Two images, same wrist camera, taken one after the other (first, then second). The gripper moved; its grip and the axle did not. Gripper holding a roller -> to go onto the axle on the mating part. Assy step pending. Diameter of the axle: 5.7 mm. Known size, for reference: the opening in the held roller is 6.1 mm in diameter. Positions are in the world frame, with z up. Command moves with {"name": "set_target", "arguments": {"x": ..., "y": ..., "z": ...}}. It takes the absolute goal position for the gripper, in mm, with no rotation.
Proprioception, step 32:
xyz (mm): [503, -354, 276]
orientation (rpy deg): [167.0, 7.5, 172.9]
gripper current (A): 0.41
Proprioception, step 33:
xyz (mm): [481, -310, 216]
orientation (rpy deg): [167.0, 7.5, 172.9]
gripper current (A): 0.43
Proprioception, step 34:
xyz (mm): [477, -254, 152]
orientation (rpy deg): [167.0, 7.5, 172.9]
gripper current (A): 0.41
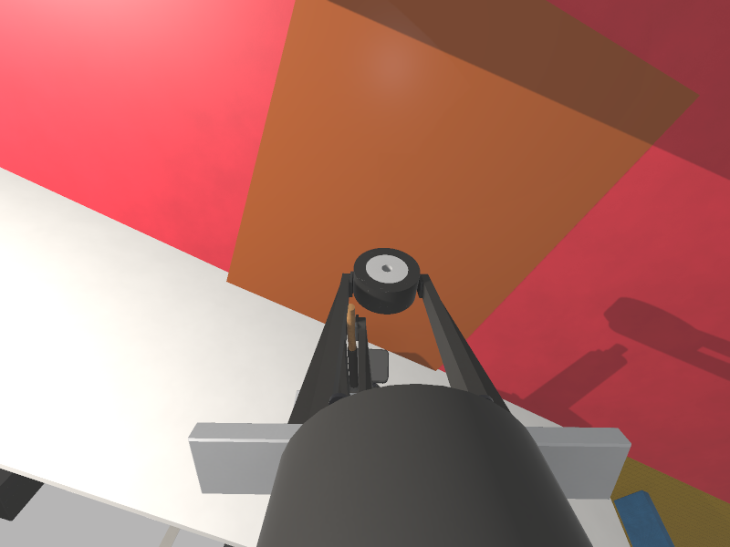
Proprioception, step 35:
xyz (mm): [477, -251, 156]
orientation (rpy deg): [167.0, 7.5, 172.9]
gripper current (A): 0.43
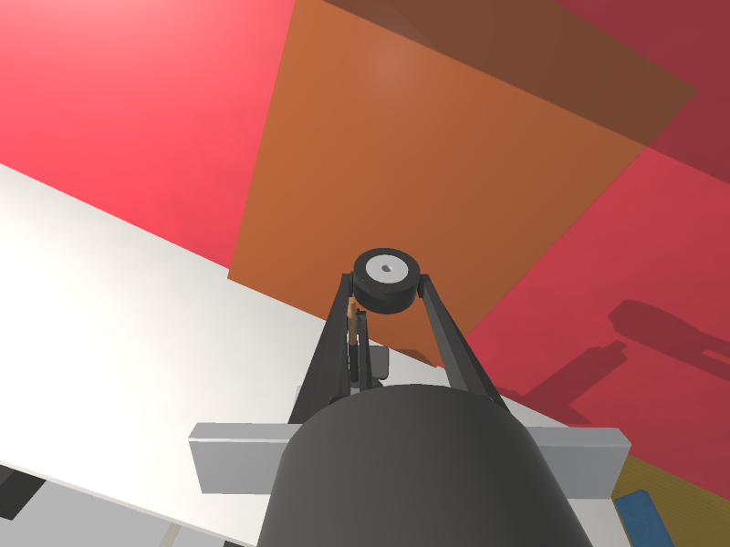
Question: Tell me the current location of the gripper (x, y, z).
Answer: [477, -251, 156]

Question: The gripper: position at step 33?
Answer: [481, -310, 216]
